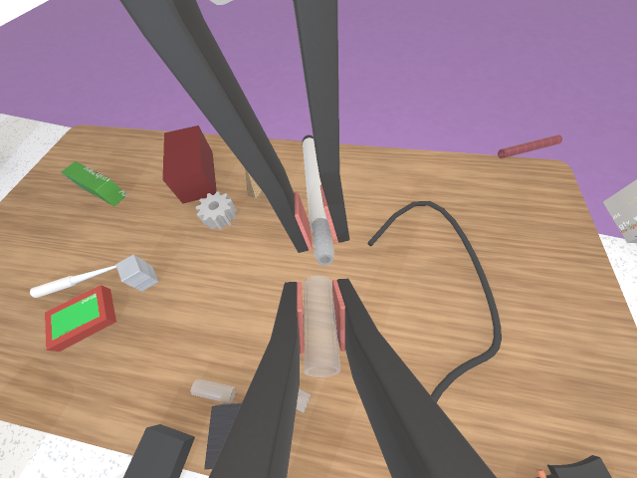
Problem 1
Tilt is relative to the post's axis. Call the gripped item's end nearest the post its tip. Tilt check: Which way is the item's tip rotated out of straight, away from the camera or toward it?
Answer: The tip is rotated 3° toward the camera.

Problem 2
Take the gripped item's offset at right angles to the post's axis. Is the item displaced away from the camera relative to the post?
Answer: Yes

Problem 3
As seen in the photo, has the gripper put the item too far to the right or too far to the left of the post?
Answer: It has put it too far to the left.

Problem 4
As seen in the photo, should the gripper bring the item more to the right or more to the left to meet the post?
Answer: It should bring it more to the right.

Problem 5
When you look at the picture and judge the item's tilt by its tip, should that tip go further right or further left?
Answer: The tip should go further left.

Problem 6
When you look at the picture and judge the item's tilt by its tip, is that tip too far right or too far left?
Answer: The tip is too far right.

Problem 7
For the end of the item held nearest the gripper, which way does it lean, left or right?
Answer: left
